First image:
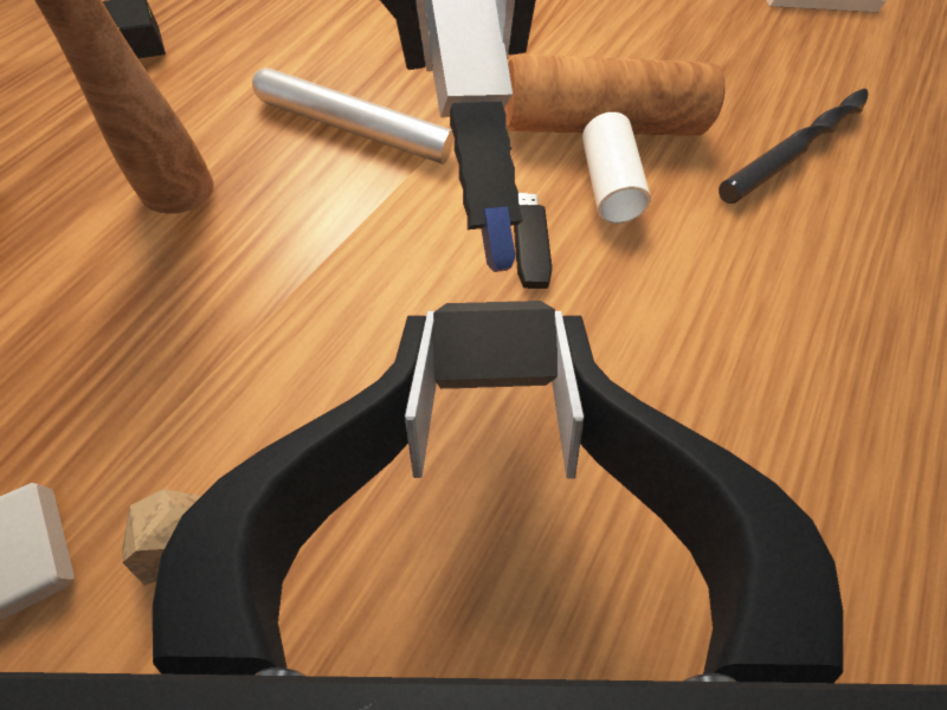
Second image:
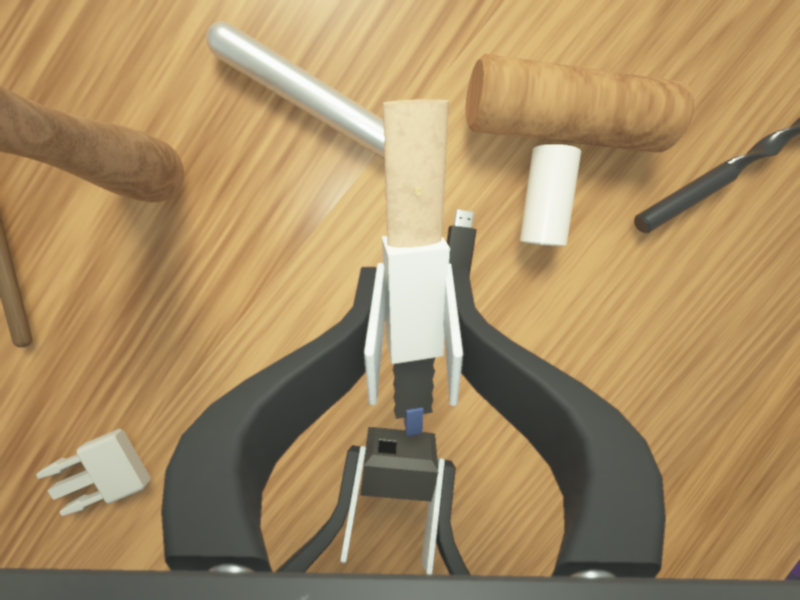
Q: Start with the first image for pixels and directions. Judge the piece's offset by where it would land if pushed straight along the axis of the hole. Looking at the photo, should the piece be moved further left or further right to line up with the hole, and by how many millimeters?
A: Further left, 7.4 mm
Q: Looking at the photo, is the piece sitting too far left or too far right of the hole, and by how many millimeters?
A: Too far right, 7.4 mm
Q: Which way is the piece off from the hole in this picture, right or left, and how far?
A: Right, 7.4 mm
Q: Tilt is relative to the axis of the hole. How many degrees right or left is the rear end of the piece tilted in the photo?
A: 7° left.
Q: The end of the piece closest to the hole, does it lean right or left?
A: It leans right.
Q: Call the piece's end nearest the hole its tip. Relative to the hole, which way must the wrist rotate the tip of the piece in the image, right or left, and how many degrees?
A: Left, 7 degrees
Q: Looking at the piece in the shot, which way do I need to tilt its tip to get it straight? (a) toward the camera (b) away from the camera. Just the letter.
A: a
